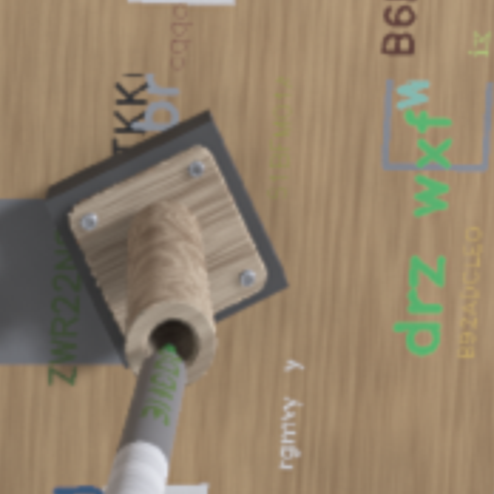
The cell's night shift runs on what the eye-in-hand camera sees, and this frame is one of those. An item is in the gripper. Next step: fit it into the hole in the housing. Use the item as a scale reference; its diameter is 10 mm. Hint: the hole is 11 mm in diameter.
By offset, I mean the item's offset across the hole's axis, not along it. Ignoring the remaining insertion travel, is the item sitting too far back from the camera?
No.
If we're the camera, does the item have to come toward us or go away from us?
away from us
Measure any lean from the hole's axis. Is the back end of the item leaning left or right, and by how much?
Left, 8°
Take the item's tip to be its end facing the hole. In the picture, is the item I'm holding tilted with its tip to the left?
No
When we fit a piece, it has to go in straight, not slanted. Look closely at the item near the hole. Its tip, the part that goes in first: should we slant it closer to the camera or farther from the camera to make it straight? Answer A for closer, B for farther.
A
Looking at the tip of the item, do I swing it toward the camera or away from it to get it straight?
Toward
